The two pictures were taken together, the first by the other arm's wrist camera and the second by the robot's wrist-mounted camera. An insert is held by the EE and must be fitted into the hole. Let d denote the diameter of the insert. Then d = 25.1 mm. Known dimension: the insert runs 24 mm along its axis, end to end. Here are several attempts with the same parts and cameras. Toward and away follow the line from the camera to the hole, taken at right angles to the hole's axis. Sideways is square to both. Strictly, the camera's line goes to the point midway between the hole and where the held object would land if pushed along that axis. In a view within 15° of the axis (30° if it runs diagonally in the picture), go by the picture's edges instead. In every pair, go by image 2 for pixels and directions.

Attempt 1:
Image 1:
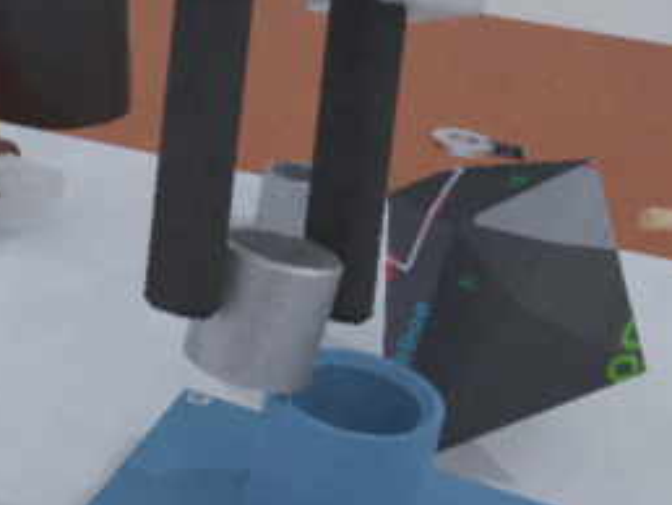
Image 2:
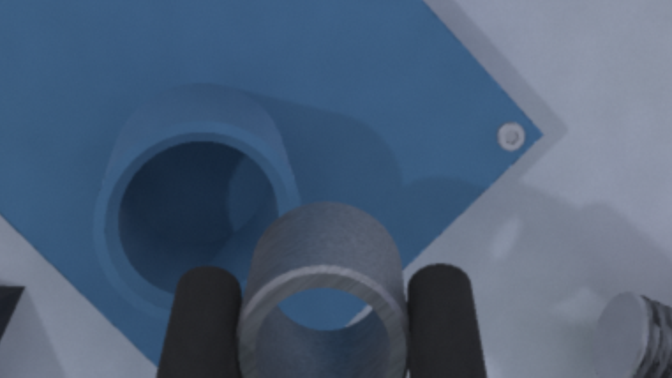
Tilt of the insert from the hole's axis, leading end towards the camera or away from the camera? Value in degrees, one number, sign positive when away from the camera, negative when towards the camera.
-2.2

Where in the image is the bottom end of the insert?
x=326, y=275

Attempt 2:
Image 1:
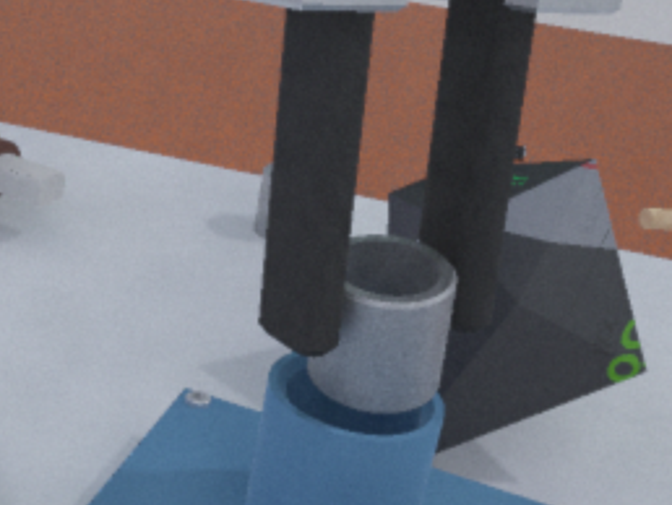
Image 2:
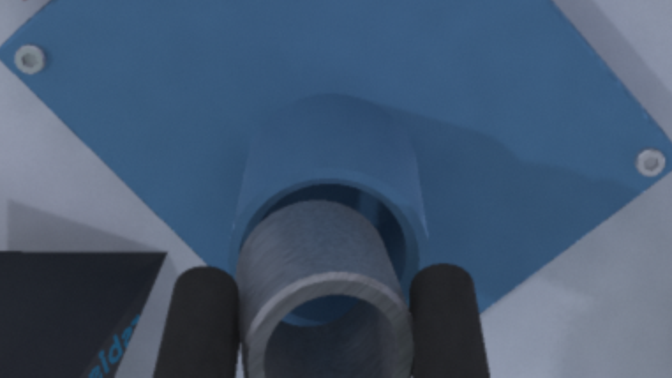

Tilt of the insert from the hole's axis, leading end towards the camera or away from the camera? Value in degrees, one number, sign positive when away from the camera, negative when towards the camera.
4.3

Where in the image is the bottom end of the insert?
x=312, y=272

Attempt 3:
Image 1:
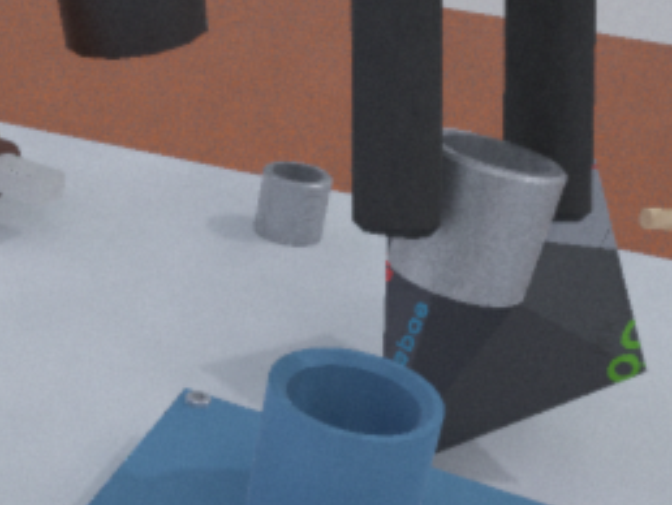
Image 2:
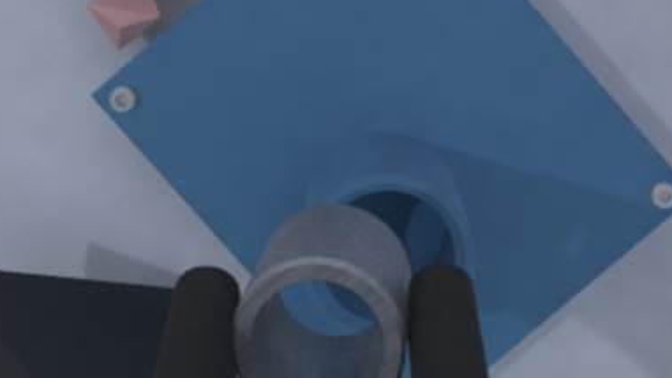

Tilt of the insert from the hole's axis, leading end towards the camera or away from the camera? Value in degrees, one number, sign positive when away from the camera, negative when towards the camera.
0.9

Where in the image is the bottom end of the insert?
x=335, y=278

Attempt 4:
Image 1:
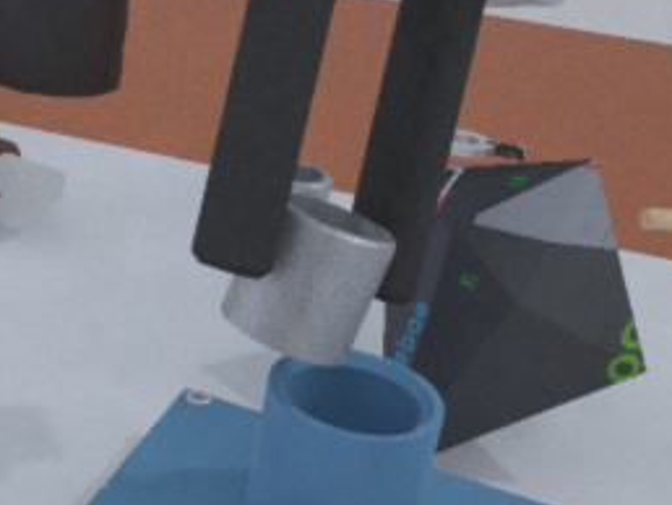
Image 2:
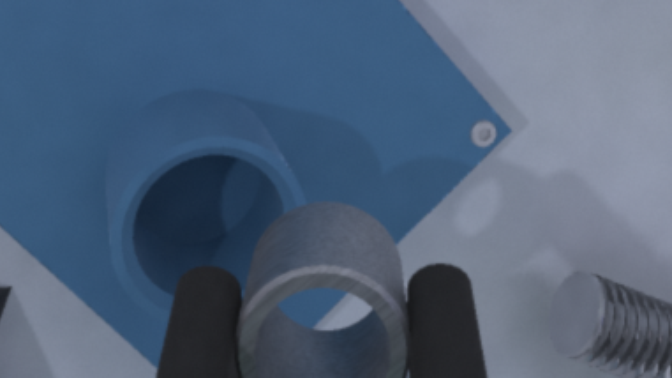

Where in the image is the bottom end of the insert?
x=326, y=275
